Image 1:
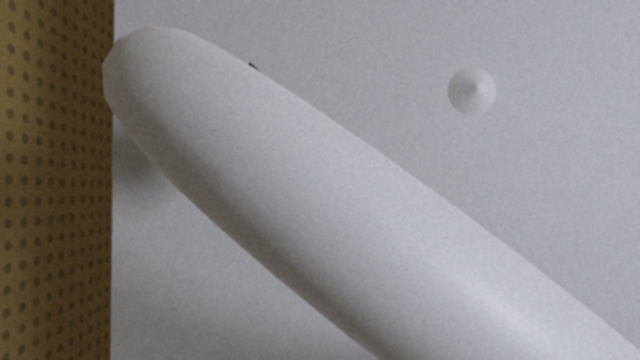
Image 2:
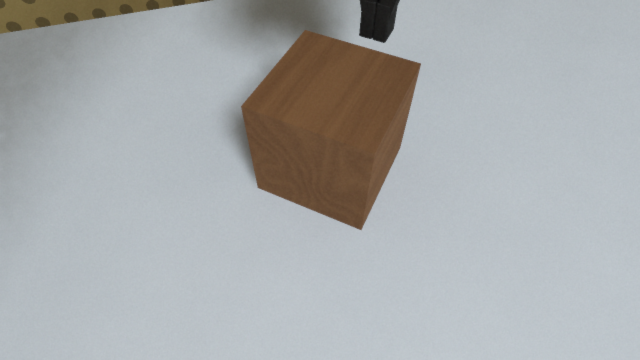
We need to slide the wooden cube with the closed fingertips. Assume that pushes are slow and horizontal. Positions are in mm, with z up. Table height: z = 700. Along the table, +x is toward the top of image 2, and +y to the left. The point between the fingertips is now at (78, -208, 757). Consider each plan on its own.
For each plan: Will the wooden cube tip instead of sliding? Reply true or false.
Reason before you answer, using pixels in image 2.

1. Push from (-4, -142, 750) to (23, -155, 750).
Center of mass: (333, 130)
Path: (242, 156) to (275, 112)
The push is 50 mm up, and the edge of the base is 36 mm past the center of mass.
Tipping takes table friction over about 0.7, and most tables have less.
Answer: false

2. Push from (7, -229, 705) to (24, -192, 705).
Center of mass: (333, 130)
Path: (413, 193) to (346, 168)
The push is 5 mm up, and the edge of the base is 32 mm past the center of mass.
Tipping takes table friction over about 6.4, and most tables have less.
Answer: false

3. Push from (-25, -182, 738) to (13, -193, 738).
Center of mass: (333, 130)
Path: (332, 210) to (352, 145)
The push is 38 mm up, and the edge of the base is 36 mm past the center of mass.
Tipping takes table friction over about 0.9, and most tables have less.
Answer: false

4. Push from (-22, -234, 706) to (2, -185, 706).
Center of mass: (333, 130)
Path: (432, 239) to (333, 200)
The push is 6 mm up, and the edge of the base is 36 mm past the center of mass.
Tipping takes table friction over about 6.0, and most tables have less.
Answer: false
